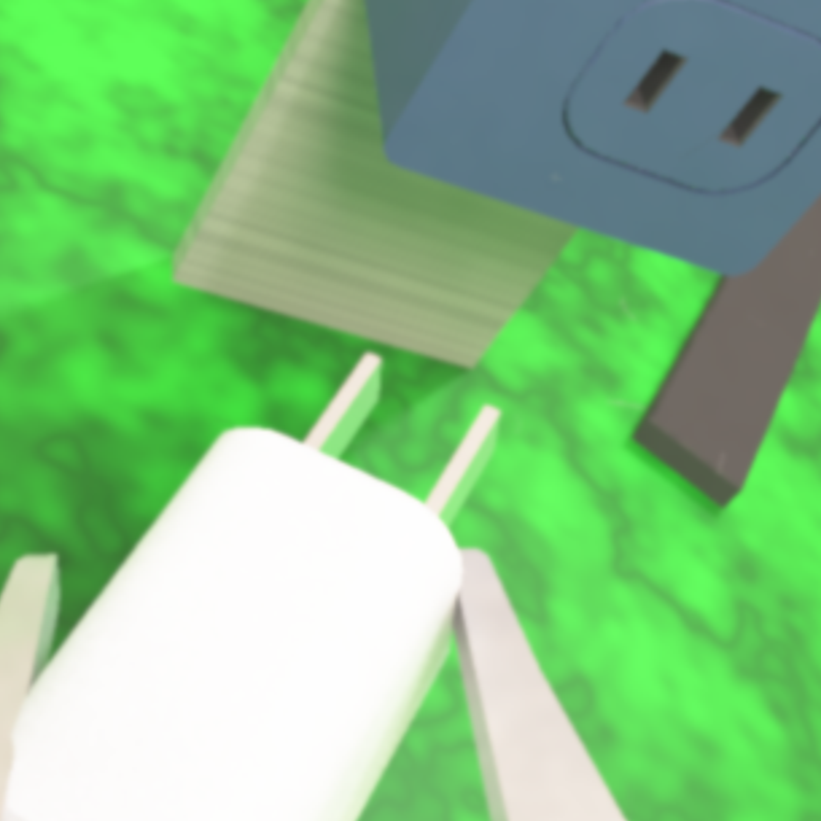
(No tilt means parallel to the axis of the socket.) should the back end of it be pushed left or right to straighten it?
right
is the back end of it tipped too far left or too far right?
left
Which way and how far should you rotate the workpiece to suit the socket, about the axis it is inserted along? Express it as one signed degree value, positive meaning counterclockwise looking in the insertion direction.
-23°
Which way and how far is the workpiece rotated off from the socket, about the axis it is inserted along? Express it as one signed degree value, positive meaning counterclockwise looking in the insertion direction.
+23°
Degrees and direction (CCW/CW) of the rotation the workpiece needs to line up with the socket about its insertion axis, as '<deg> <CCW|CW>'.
23 CW
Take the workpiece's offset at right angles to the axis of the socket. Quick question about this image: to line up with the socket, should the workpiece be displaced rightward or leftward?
It should be displaced rightward.
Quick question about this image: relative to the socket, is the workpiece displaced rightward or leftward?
It's displaced leftward.
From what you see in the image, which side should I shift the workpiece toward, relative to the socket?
The right
